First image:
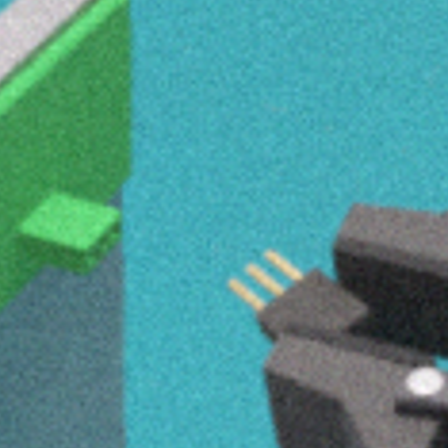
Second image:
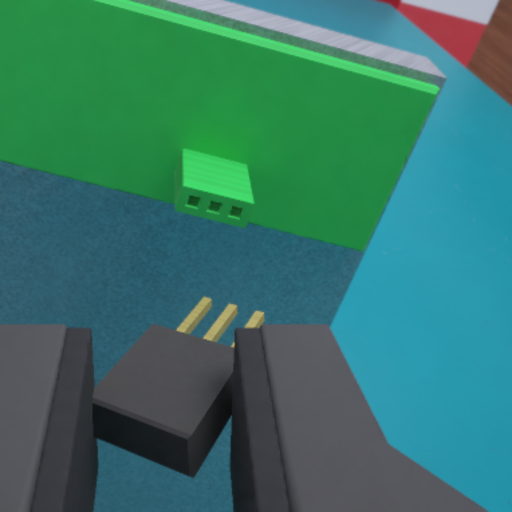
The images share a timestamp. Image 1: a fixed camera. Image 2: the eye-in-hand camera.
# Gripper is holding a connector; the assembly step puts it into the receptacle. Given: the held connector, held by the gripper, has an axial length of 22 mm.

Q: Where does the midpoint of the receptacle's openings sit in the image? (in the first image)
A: [104, 243]
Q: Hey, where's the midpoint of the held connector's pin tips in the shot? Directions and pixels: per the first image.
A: [250, 269]
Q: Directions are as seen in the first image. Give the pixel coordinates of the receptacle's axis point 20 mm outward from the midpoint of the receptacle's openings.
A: [226, 276]
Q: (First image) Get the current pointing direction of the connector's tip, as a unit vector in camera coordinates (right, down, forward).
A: [-0.56, -0.40, 0.72]
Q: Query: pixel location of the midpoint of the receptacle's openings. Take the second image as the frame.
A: [214, 207]
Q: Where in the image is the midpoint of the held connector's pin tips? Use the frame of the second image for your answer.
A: [233, 308]
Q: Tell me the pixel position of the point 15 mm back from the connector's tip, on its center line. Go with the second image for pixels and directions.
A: [174, 387]
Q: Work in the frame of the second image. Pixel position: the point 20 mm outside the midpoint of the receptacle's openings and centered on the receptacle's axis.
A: [223, 298]
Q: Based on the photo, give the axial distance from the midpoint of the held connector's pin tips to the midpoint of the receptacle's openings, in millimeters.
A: 23.6
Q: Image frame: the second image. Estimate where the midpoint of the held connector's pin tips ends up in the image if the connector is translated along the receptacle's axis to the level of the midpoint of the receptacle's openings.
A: [221, 197]
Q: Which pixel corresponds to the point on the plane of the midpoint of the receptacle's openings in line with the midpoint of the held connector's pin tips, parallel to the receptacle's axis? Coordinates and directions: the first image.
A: [105, 230]
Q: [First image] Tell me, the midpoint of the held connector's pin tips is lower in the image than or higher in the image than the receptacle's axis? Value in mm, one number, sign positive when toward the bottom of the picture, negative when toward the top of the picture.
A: -1.9
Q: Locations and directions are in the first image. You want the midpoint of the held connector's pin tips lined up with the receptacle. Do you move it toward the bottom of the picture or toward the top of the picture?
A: Down
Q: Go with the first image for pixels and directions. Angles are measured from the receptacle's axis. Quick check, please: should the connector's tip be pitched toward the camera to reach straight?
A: Yes
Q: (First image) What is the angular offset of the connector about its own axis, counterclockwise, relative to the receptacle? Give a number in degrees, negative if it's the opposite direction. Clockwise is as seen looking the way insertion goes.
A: +22
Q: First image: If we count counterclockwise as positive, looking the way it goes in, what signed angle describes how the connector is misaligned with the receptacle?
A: 22°
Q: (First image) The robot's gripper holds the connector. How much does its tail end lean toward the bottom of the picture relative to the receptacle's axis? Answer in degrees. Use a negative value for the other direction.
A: +18
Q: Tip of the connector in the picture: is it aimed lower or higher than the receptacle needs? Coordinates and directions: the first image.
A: higher
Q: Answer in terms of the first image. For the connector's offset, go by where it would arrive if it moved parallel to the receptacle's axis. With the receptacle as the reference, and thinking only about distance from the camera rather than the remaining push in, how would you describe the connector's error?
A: Closer to the camera than the target
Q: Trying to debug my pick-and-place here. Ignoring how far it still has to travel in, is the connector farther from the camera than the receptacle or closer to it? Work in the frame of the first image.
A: Closer
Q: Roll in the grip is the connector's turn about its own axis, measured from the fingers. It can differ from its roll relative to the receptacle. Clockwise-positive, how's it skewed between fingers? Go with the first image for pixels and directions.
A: -4°
